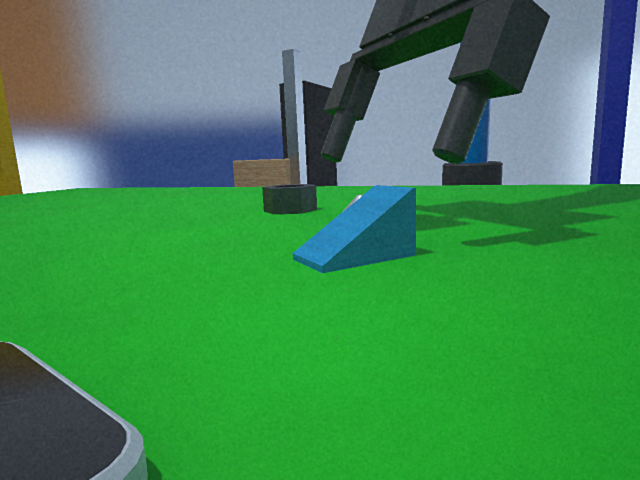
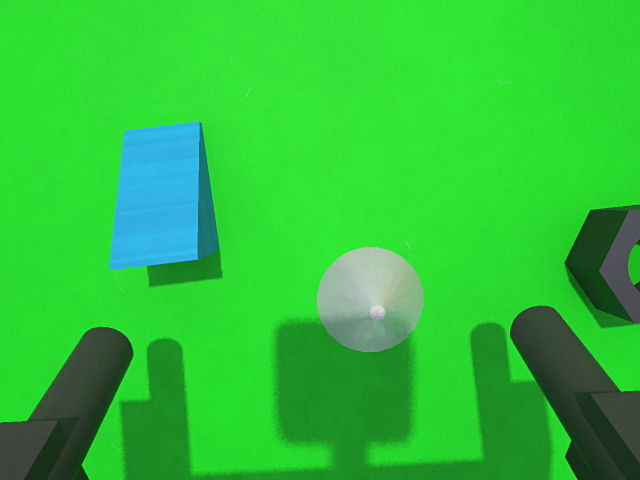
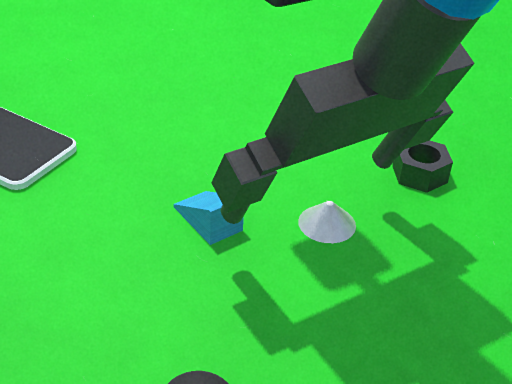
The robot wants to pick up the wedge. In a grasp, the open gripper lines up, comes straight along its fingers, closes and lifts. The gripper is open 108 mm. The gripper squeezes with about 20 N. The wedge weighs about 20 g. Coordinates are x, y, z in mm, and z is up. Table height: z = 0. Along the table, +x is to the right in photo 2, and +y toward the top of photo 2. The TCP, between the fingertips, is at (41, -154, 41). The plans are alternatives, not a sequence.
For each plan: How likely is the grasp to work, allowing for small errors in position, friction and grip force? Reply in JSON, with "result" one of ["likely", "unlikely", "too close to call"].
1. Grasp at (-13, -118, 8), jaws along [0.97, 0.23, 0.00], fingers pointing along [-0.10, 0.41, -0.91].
{"result": "likely"}
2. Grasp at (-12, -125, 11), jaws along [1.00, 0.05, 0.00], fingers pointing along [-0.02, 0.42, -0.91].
{"result": "likely"}
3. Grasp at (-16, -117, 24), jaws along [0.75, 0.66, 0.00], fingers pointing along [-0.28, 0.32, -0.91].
{"result": "unlikely"}
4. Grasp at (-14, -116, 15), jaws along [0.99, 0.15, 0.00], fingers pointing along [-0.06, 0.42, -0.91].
{"result": "likely"}
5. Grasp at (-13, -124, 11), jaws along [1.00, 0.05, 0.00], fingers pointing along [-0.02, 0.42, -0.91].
{"result": "likely"}
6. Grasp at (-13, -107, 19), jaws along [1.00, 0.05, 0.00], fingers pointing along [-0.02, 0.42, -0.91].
{"result": "unlikely"}
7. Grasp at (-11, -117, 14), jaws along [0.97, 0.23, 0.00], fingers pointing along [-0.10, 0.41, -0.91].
{"result": "likely"}
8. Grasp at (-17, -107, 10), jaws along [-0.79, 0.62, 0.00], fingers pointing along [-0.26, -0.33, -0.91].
{"result": "unlikely"}
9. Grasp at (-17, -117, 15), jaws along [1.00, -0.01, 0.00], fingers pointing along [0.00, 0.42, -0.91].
{"result": "likely"}
